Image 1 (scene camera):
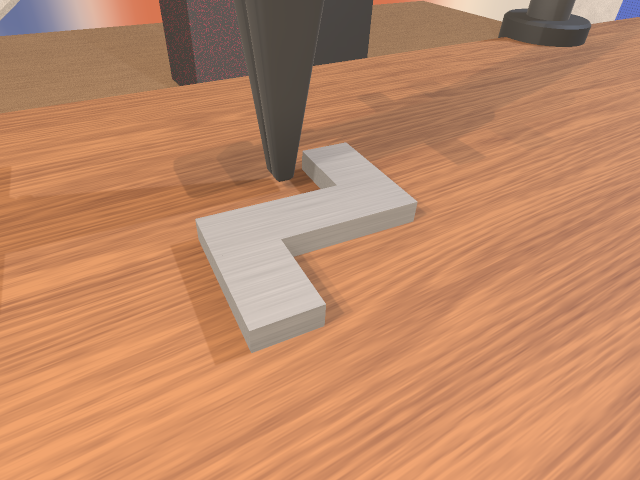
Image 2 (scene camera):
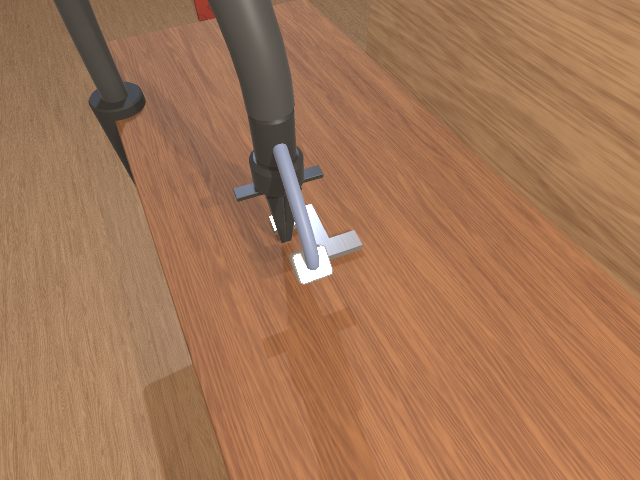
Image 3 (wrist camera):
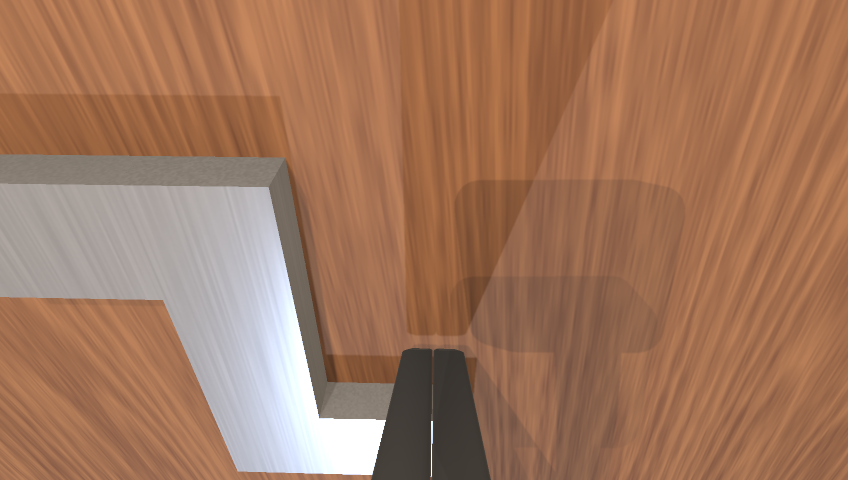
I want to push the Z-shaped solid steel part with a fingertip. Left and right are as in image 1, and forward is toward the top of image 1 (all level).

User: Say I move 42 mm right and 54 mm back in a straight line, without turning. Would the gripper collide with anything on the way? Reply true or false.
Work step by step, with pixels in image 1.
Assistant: Path of the gripper's tip: (280, 175) to (376, 248)
Height above the table: 5 mm to 5 mm
After 21 mm, a finger hits the Z-shaped solid steel part at (319, 189).
Answer: true
